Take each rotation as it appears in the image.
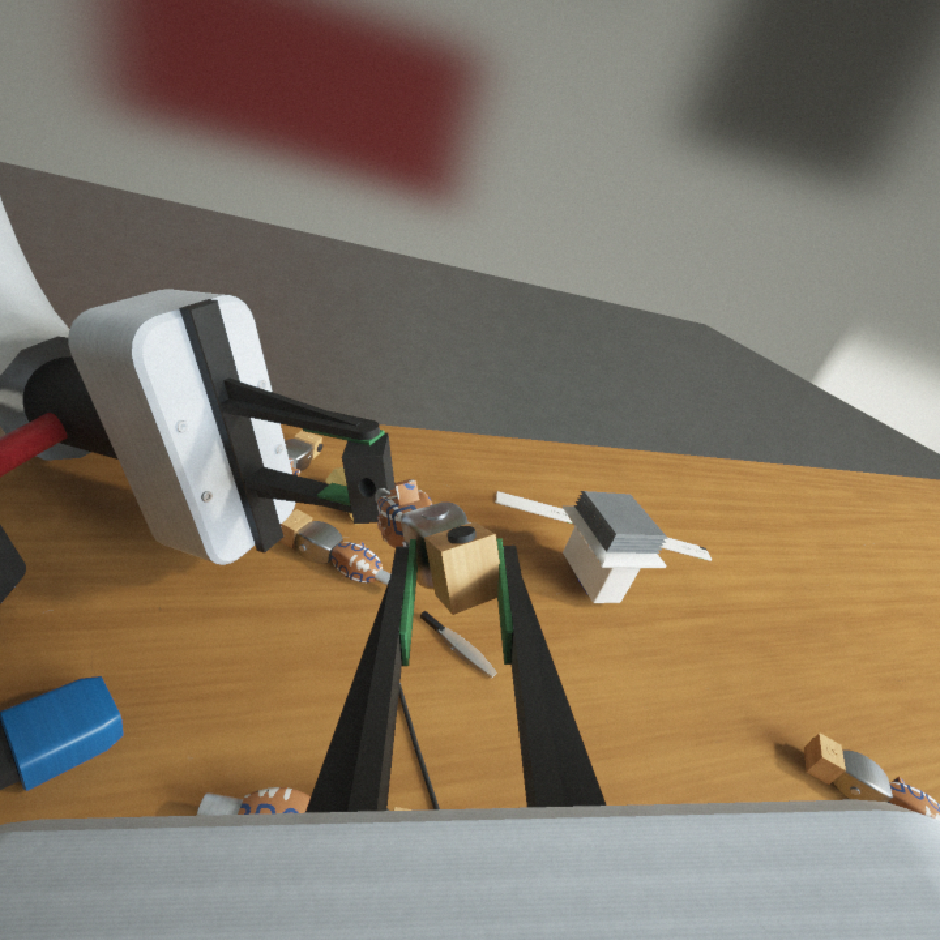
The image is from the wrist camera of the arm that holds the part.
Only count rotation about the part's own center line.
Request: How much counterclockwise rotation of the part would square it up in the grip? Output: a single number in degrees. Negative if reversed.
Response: -9
